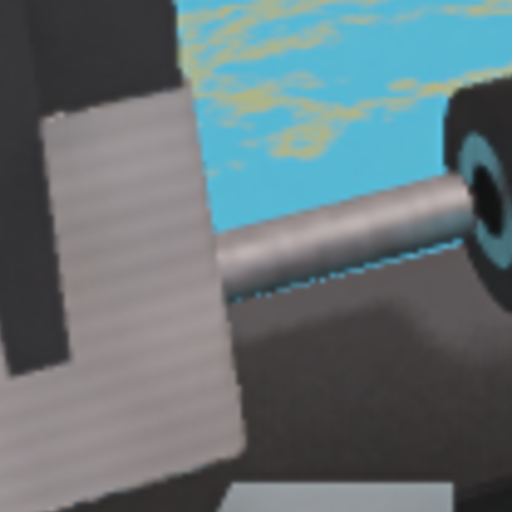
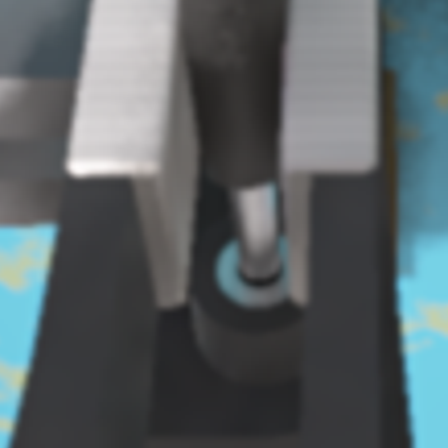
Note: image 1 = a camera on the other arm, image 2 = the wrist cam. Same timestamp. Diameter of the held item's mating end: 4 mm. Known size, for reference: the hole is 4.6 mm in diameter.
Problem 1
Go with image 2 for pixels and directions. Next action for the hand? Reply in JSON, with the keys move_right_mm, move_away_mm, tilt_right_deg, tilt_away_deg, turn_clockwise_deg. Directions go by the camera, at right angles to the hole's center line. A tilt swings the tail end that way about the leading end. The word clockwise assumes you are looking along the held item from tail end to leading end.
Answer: {"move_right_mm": 0.0, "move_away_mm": 0.2, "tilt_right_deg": 0, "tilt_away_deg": 0, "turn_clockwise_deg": 0}
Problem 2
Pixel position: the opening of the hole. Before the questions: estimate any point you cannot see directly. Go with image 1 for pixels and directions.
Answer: [488, 200]
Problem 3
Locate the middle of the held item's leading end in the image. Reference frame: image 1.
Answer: [470, 202]
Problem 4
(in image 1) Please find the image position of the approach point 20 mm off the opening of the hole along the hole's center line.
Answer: [154, 289]
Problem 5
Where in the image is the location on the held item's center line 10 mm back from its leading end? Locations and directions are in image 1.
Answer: [307, 245]
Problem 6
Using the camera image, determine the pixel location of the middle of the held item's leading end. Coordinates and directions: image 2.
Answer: [260, 263]
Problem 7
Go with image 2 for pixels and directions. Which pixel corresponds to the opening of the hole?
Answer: [260, 268]
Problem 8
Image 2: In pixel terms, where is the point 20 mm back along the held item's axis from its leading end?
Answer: [246, 135]
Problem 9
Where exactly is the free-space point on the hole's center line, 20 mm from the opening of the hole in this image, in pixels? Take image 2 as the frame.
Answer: [247, 142]
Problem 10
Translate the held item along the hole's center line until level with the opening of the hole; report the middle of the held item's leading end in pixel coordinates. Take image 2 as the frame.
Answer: [260, 270]
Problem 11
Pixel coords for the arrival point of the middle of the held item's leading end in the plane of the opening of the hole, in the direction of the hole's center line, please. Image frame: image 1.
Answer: [488, 197]
